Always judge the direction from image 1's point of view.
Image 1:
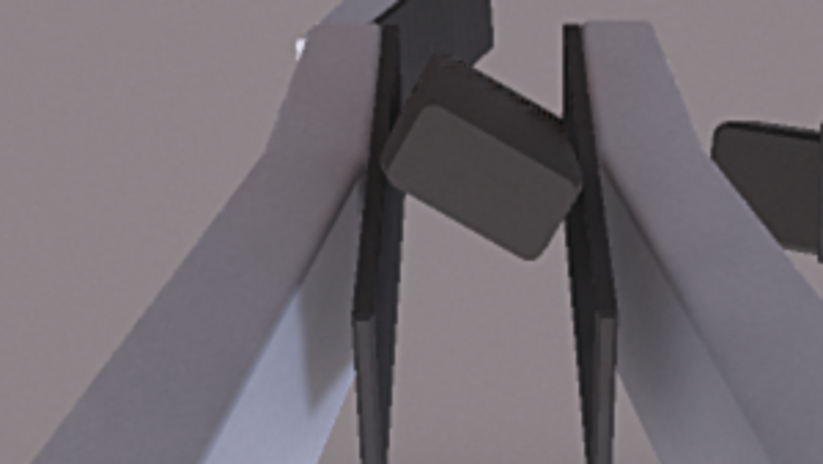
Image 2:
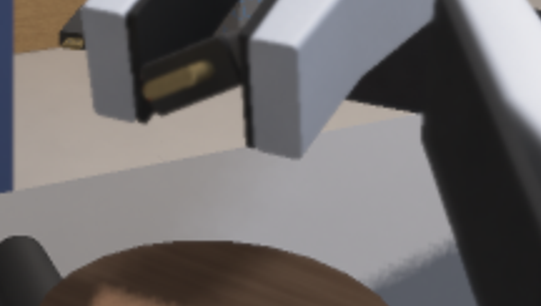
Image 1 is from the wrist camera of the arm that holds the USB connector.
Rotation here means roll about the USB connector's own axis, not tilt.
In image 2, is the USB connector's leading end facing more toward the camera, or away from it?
toward

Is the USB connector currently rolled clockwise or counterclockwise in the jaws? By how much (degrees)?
clockwise, 30°

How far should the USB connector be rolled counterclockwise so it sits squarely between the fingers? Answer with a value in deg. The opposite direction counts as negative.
+30
